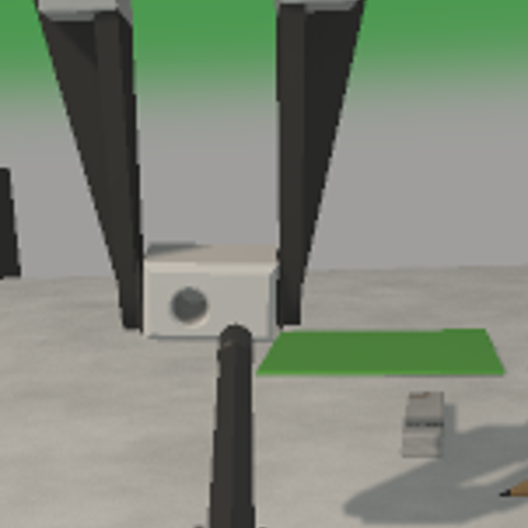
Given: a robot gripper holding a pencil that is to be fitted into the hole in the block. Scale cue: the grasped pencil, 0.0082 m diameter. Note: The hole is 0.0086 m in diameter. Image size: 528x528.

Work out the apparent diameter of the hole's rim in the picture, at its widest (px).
36
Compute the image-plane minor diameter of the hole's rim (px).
35
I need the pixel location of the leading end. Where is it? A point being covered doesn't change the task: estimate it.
(235, 340)
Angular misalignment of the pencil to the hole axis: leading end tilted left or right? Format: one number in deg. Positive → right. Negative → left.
0
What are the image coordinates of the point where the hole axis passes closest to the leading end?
(187, 322)
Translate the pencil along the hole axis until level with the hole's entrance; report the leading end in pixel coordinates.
(236, 325)
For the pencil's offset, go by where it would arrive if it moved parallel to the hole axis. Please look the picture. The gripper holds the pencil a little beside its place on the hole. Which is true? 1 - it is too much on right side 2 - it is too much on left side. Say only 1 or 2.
1
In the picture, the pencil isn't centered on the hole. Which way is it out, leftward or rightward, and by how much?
Rightward, 11.6 mm
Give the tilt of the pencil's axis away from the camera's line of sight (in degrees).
17
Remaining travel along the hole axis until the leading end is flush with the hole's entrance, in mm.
Hard to tell at this size: roughly 0 to 17 mm. A closer look would help.
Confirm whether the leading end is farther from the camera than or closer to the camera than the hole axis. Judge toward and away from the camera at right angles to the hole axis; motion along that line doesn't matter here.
Farther
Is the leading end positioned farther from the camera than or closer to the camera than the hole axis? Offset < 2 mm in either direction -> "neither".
Farther
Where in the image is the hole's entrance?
(190, 308)
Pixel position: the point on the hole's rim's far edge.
(188, 325)
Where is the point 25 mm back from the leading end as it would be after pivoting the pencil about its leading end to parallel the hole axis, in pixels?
(234, 375)
